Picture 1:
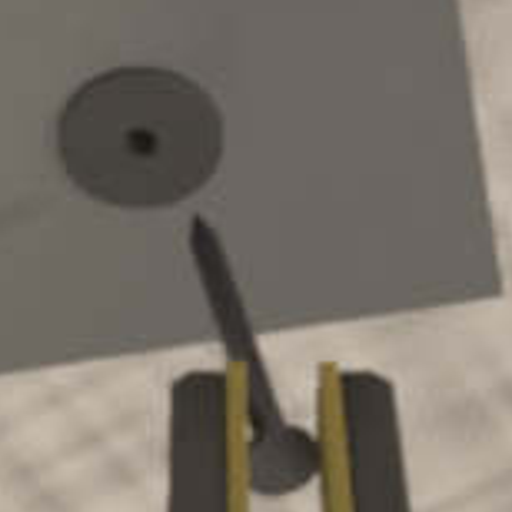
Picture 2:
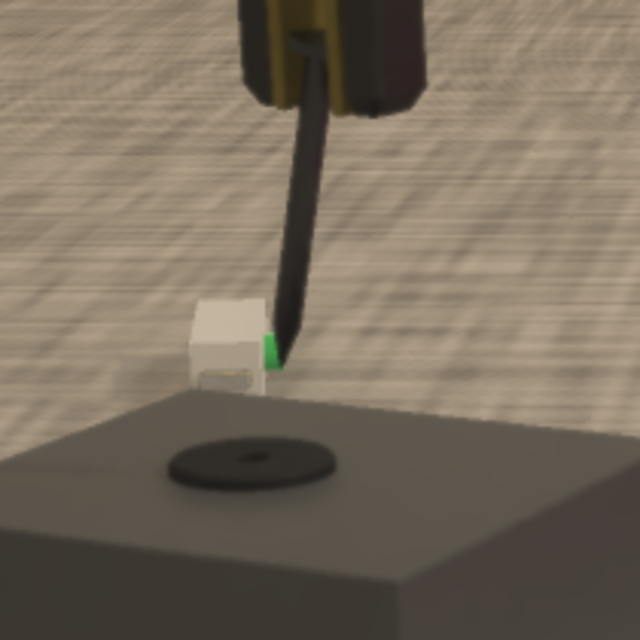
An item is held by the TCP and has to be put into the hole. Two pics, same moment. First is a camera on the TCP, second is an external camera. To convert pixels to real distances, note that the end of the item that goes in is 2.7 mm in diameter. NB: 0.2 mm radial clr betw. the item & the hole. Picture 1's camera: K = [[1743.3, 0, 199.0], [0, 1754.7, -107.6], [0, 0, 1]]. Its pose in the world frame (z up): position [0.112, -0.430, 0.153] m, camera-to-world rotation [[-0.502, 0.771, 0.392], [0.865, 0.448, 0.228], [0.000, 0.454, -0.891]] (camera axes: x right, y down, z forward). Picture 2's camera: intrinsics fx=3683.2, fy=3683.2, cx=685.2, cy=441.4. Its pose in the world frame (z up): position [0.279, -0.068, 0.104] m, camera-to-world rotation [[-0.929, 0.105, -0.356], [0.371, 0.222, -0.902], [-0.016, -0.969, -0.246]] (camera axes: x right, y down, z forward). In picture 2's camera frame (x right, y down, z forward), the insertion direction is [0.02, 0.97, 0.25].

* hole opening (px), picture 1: (140, 144)
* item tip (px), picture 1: (194, 214)
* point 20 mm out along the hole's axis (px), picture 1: (132, 286)
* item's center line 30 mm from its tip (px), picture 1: (278, 457)
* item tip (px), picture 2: (281, 366)
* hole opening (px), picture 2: (252, 456)
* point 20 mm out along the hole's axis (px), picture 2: (242, 242)
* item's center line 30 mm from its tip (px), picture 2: (322, 47)
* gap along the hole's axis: 9.3 mm
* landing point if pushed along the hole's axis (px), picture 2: (285, 466)
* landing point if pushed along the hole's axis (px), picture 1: (195, 152)

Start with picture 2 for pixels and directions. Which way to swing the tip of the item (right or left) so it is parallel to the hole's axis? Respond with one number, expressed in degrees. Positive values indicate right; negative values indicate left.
+9

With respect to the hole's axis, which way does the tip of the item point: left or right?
left

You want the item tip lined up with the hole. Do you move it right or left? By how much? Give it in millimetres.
left, 3.0 mm

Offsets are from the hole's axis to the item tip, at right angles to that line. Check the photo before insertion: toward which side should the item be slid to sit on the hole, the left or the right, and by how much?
The left, 3.0 mm

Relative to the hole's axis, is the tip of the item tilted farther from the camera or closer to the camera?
farther

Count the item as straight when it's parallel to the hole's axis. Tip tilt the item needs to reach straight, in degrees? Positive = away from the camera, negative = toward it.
-8°

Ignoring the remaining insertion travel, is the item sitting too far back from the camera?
No.

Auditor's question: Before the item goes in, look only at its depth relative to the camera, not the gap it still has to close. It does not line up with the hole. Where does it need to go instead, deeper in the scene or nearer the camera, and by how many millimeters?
Deeper in the scene, 4.2 mm

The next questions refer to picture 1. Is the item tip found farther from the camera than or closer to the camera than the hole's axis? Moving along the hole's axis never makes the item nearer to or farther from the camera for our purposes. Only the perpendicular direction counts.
farther
